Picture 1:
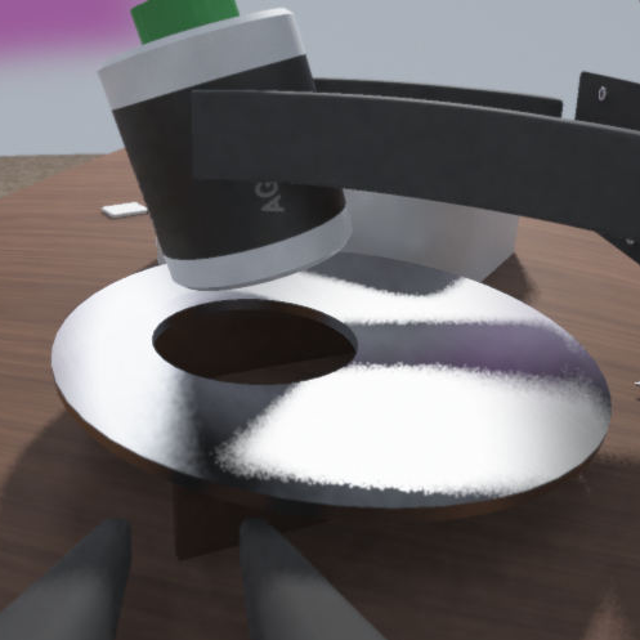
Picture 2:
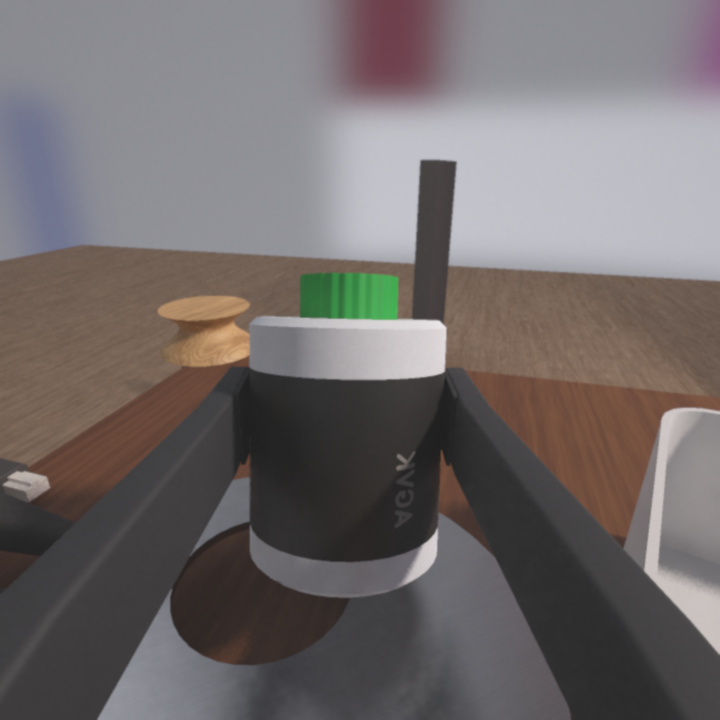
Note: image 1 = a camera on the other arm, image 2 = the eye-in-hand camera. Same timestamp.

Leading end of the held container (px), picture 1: (262, 255)
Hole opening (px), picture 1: (255, 336)
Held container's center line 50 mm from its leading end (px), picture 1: (213, 98)
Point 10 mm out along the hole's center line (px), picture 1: (255, 303)
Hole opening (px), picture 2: (264, 578)
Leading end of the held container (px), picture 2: (343, 546)
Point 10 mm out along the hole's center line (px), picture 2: (262, 555)
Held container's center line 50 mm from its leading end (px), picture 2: (347, 386)
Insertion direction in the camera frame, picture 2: [-0.01, 0.92, 0.39]
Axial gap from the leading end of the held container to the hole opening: 16 mm
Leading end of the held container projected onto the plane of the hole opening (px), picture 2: (344, 584)
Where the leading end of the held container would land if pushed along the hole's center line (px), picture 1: (261, 302)
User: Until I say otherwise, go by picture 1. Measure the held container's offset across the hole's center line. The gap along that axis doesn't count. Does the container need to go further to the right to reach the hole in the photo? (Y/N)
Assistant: N
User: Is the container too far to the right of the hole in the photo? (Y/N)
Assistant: Y
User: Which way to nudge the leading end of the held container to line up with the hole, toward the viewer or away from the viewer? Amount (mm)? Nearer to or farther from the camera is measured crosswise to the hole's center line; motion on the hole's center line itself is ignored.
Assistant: Toward, 26 mm
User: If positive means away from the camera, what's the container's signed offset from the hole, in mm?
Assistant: +26 mm
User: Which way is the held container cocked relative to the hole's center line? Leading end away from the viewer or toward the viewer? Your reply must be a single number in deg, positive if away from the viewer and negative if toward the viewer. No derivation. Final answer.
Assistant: -1
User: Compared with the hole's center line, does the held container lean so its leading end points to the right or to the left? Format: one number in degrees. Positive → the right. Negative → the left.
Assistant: +17
